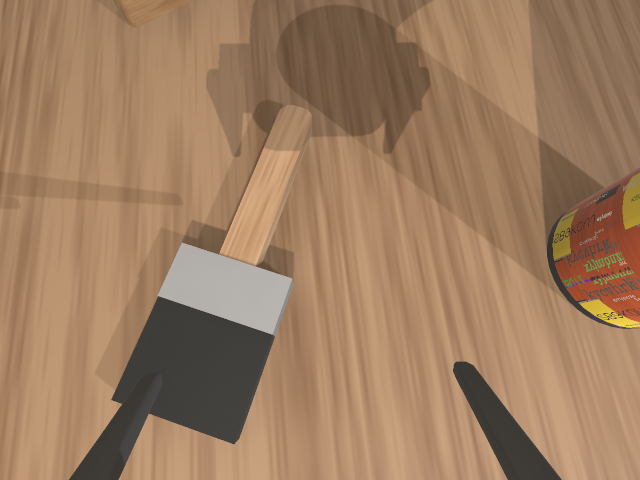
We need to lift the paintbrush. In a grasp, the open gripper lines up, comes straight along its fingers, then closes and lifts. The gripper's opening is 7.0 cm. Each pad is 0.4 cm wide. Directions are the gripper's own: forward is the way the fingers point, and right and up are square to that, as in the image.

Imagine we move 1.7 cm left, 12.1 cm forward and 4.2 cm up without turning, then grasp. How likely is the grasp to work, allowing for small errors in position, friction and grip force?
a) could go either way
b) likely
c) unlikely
c

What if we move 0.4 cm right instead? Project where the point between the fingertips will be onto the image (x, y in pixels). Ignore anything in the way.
(325, 372)

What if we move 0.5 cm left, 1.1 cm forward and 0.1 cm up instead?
(291, 342)
